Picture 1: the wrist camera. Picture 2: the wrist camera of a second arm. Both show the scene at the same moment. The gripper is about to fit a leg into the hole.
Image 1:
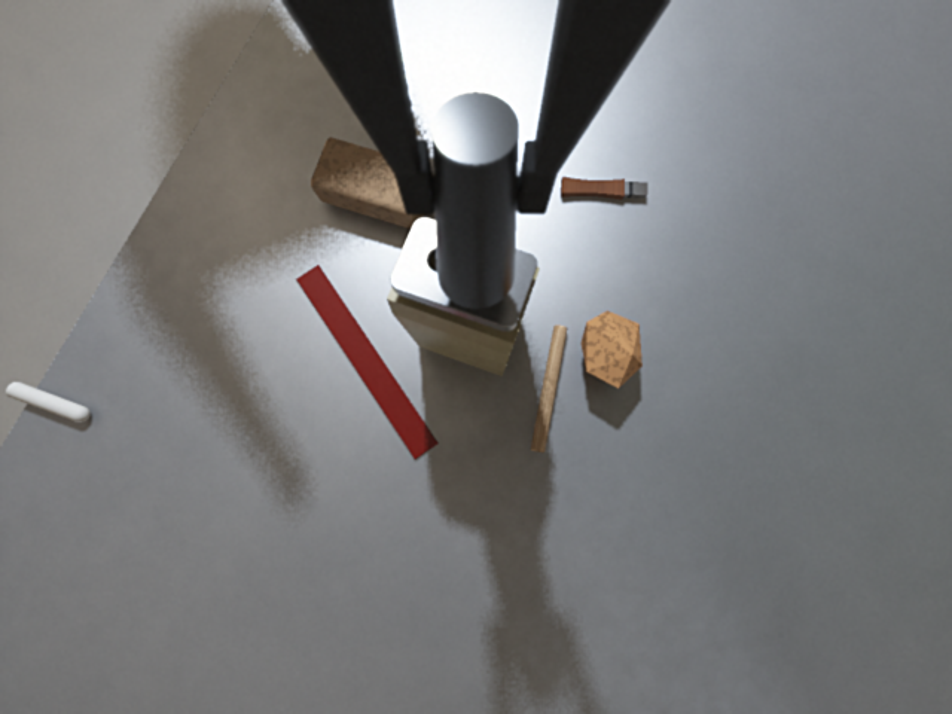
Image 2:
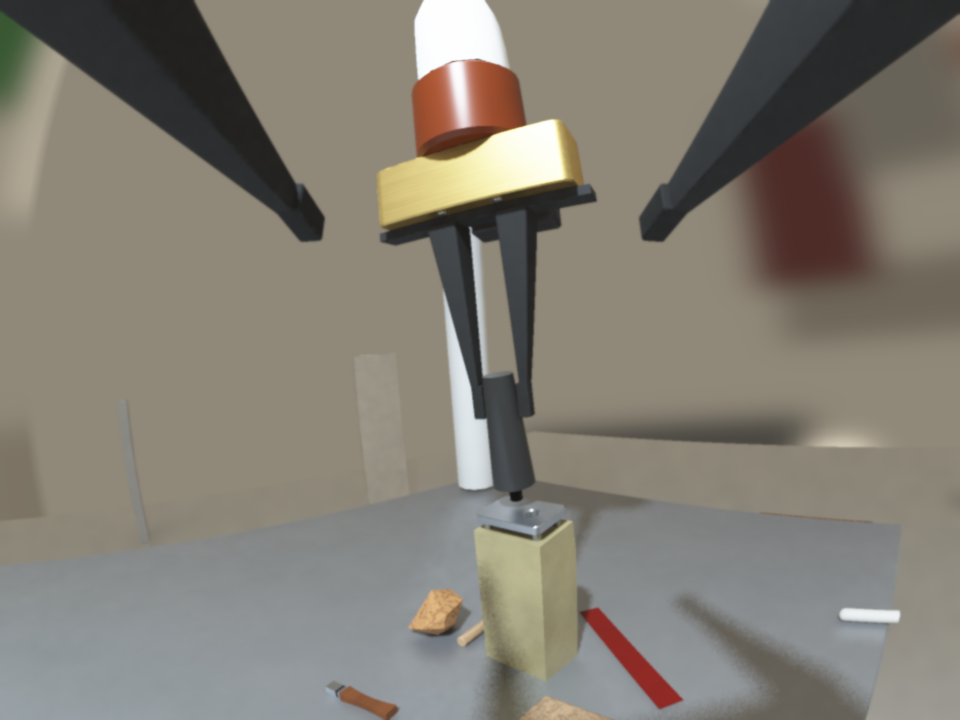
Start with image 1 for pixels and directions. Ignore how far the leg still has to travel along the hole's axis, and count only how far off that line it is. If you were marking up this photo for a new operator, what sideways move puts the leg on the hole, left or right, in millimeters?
Left, 12 mm
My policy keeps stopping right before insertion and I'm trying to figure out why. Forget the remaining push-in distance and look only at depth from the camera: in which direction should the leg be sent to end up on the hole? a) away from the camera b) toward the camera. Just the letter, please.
a
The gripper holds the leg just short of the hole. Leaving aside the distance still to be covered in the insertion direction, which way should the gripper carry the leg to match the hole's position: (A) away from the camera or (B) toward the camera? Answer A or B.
A
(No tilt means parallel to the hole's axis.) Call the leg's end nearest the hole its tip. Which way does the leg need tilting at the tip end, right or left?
Left
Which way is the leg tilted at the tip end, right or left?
Right
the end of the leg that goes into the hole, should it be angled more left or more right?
left
